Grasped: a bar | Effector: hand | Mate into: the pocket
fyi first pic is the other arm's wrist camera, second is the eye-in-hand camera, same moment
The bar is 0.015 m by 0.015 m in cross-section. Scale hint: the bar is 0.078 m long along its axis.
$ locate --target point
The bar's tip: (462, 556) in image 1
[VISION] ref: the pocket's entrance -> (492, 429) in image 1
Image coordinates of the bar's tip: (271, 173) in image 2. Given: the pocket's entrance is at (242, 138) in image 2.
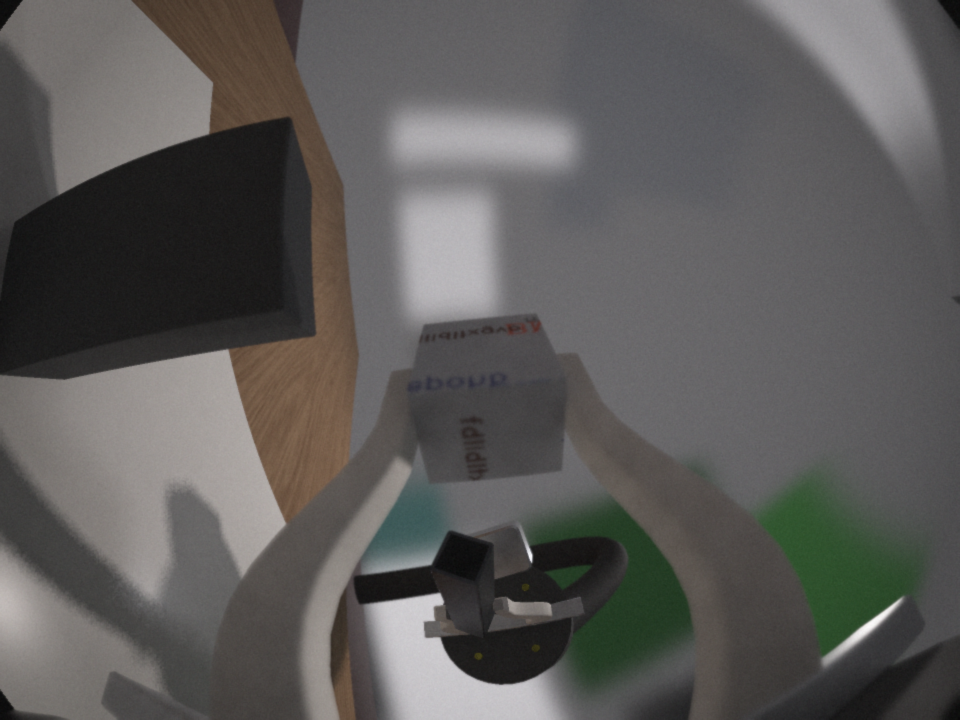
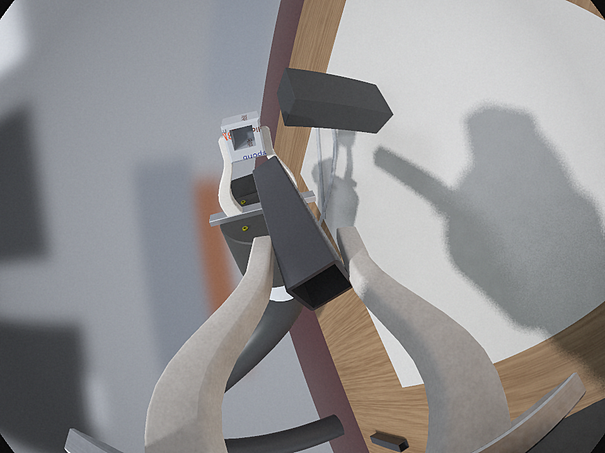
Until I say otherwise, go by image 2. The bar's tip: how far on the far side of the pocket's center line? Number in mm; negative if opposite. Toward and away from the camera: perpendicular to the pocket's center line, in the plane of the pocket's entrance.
8
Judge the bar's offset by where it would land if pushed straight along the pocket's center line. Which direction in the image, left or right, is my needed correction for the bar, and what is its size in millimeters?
Left, 13 mm
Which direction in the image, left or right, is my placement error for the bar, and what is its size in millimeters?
Right, 13 mm
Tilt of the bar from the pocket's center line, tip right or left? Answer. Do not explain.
Left
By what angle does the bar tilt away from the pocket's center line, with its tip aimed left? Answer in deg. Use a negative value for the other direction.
3
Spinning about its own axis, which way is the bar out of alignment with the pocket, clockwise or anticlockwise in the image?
It's out anticlockwise.
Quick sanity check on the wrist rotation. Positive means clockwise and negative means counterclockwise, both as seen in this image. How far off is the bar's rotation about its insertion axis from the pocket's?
-23°
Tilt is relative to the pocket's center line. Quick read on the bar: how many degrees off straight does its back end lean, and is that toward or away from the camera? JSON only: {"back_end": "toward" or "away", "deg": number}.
{"back_end": "toward", "deg": 6}
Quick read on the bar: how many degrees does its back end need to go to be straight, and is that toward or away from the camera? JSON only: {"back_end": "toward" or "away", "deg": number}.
{"back_end": "away", "deg": 6}
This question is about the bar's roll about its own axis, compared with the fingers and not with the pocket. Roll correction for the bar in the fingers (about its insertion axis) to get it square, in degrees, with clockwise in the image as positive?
24°
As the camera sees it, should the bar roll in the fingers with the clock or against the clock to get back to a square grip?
with the clock
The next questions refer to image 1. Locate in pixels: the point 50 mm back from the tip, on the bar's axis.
(471, 604)
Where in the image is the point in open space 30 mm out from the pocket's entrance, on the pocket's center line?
(499, 507)
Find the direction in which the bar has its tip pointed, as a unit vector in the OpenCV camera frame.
[-0.04, -0.82, -0.56]
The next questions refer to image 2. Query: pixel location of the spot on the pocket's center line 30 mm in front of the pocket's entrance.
(244, 155)
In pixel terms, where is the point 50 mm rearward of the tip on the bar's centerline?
(295, 227)
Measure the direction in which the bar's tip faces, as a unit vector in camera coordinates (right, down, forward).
[-0.28, -0.57, 0.77]
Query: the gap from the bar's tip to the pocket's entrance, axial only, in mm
42 mm
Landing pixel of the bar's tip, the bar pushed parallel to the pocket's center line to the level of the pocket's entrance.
(263, 145)
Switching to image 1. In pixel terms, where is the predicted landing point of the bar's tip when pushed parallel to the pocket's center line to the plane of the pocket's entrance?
(437, 460)
